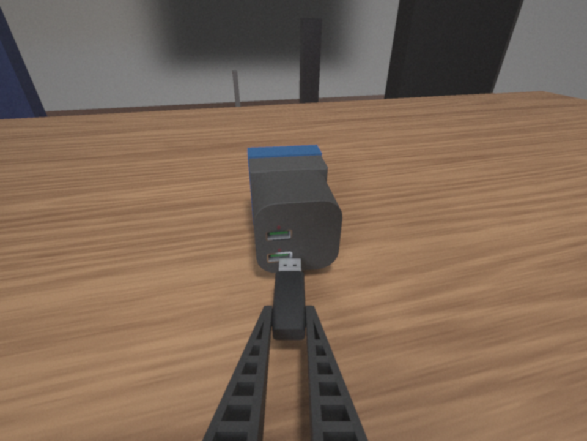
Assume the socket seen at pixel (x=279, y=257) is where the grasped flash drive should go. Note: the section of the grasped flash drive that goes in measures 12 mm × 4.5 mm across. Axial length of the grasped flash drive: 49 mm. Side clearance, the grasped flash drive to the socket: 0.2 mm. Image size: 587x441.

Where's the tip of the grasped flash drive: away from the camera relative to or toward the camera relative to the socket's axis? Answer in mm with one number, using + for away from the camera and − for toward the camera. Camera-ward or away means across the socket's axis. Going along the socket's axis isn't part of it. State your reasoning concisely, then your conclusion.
Tip at (290, 261), socket at (279, 257)
Gap along the axis ≈ 1.0 mm
Pushed straight in, it lands at (289, 260)
Its miss has a component of 5.0 px away from the camera
Scale that way ≈ 1.35 px/mm
Offset = 5.0 / 1.35 = 3.7 mm
Answer: 3.7

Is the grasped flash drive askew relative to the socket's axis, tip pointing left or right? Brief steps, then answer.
Tip at (290, 261)
30 mm back along its center line: (289, 301)
If it were straight, that would be at (297, 302)
The difference has a component of 8.4 px left
At about 2.07 px/mm, that's 8.4 / 2.07 = 4.1 mm
Its back end leans asin(4.1 / 30) = 8° that way, so its tip points right
Answer: right
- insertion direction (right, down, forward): [-0.14, -0.54, 0.83]
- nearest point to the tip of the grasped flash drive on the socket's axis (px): (279, 258)
